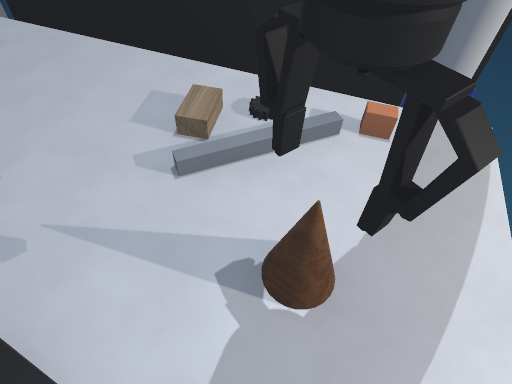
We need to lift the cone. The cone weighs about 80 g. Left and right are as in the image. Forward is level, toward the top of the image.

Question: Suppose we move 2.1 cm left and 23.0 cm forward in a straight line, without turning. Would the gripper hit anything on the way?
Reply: No.
